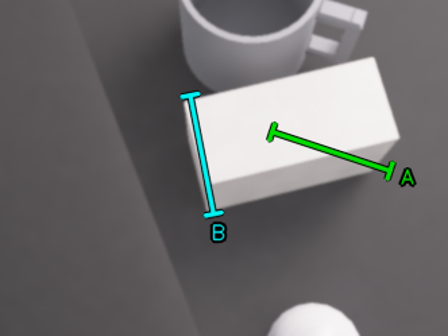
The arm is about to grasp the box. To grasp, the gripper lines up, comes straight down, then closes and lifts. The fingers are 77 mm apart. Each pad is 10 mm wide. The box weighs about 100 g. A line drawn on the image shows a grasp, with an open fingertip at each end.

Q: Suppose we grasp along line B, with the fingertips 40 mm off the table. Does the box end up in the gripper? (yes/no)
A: yes
